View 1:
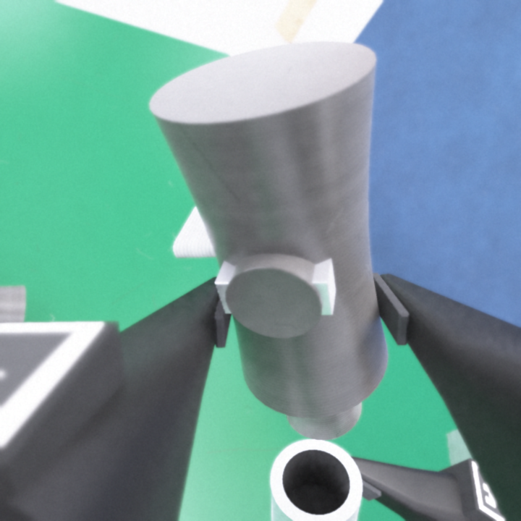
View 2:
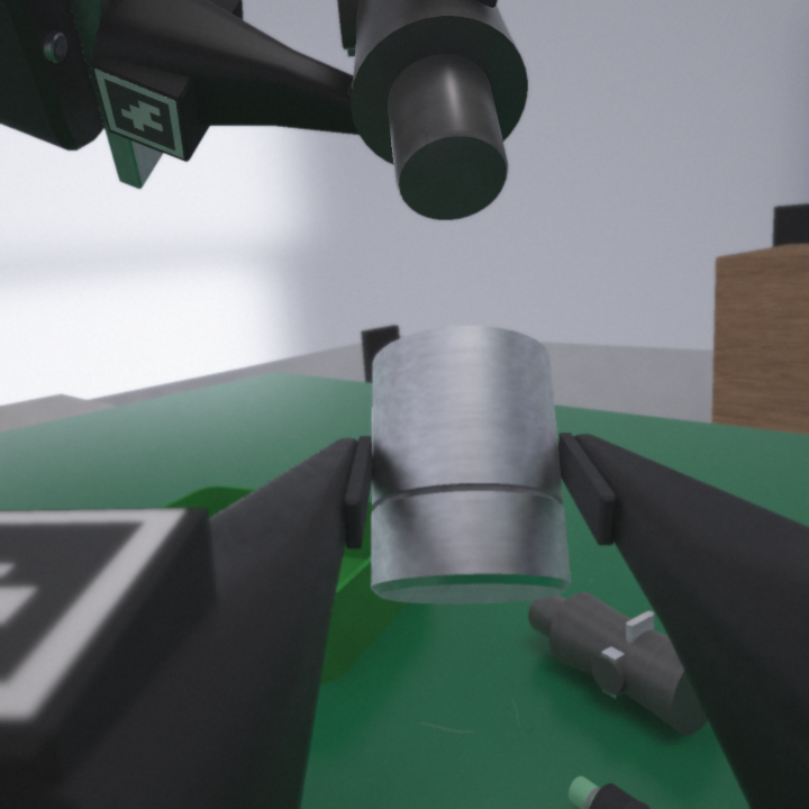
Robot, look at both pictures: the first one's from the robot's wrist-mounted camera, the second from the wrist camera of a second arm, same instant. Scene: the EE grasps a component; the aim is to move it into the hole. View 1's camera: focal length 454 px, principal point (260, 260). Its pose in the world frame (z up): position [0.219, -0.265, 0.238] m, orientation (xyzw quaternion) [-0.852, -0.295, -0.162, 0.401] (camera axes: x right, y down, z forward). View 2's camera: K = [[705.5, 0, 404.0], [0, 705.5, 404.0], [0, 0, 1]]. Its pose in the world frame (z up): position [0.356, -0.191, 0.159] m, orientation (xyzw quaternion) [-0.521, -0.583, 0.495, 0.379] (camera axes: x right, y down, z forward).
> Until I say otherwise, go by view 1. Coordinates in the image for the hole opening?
(315, 480)

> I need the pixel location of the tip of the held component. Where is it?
(323, 406)

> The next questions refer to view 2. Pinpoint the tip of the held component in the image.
(452, 181)

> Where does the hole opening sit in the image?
(460, 366)

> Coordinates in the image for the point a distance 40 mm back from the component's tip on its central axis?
(424, 15)

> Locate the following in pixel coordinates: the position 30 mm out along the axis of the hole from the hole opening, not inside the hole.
(452, 173)

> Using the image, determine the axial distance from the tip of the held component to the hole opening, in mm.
28.6 mm

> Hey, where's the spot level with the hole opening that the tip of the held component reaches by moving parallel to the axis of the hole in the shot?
(460, 365)

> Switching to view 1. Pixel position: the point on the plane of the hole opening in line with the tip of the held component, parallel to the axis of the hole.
(316, 480)

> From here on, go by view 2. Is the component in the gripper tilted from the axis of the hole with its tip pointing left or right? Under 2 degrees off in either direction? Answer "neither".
right

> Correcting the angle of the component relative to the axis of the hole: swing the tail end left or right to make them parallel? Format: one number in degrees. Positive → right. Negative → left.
+5

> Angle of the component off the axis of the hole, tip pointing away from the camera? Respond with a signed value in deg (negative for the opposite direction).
-9

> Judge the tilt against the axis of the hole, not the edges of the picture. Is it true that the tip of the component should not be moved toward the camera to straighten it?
Yes
